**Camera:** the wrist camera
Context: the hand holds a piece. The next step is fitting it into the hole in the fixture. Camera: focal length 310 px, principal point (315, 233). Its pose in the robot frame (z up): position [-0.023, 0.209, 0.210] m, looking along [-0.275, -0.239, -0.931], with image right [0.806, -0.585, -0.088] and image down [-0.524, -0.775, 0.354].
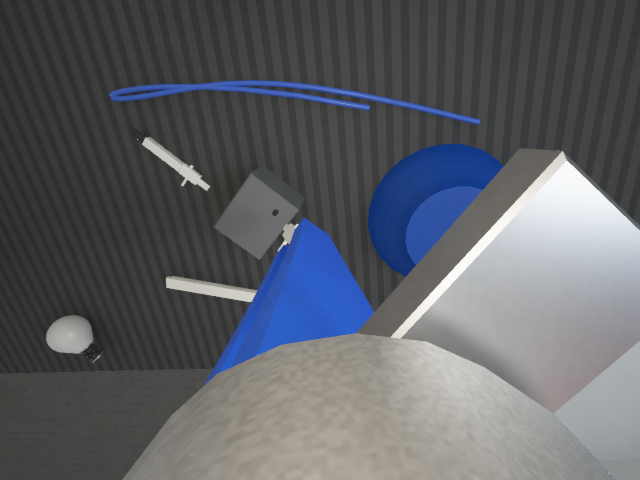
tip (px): (286, 227)
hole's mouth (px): (275, 212)
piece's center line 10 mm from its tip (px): (288, 231)
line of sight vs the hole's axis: 21 degrees
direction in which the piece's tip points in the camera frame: [-0.24, -0.22, 0.94]
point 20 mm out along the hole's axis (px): (268, 222)
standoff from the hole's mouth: 22.1 mm
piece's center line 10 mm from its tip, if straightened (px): (283, 233)
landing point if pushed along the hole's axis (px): (292, 215)

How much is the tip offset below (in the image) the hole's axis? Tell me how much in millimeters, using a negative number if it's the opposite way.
1.9

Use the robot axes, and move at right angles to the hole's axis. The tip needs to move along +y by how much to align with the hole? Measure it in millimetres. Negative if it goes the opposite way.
8.1

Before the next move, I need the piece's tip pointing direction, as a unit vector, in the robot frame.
[-0.34, 0.09, -0.94]

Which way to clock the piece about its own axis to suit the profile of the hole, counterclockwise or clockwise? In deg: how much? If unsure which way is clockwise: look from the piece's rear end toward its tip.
Can't tell exactly from this view: probably between 23 degrees clockwise and 11 degrees counterclockwise. I'd look again from closer, or from another side.

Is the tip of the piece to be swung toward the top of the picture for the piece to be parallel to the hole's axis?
yes

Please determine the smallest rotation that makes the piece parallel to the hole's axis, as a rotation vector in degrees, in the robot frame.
[-5, -20, 0]

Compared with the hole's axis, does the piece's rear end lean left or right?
right
